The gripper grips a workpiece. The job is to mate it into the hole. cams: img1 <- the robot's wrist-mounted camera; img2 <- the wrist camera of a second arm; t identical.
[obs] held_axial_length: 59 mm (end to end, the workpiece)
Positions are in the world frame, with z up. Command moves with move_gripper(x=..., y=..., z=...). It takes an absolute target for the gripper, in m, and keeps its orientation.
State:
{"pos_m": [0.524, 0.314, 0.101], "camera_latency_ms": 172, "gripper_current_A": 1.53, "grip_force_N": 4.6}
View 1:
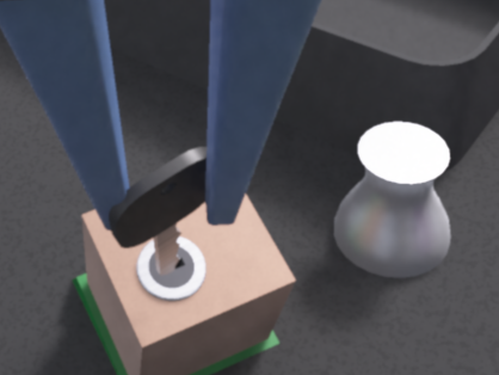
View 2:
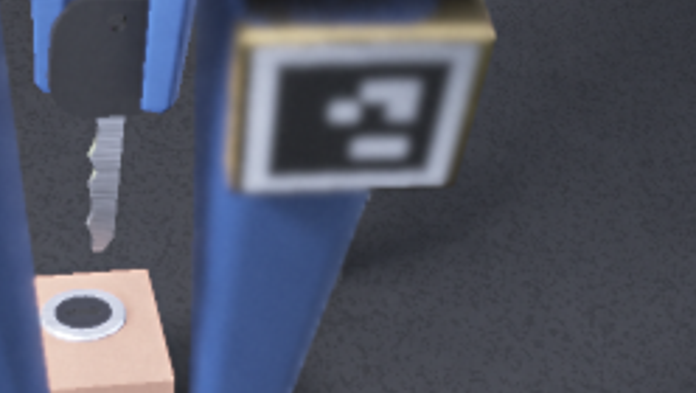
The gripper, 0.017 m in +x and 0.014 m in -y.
move_gripper(x=0.541, y=0.300, z=0.101)
